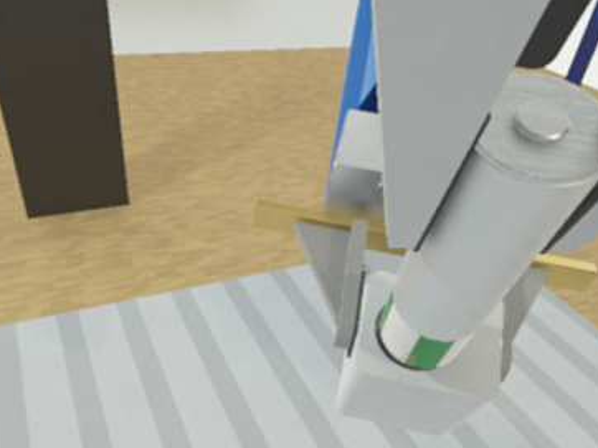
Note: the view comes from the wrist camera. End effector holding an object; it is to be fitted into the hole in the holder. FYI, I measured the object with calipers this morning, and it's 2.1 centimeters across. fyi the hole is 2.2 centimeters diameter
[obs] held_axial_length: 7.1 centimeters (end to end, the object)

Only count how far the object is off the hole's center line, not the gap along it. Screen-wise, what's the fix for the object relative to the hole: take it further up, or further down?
Take it further up on the screen.
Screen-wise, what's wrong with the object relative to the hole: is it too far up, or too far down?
It's too far down on the screen.
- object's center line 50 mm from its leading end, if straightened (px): (496, 215)
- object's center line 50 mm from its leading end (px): (489, 211)
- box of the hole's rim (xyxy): [374, 295, 457, 371]
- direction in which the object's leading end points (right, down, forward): [0.01, 0.45, 0.89]
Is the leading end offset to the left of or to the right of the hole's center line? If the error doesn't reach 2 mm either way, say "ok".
ok
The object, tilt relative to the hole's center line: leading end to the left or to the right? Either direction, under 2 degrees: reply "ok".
ok
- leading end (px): (421, 330)
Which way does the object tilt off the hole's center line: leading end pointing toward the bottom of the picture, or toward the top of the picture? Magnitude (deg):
down, 1 degree
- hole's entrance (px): (415, 331)
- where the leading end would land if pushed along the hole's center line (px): (415, 338)
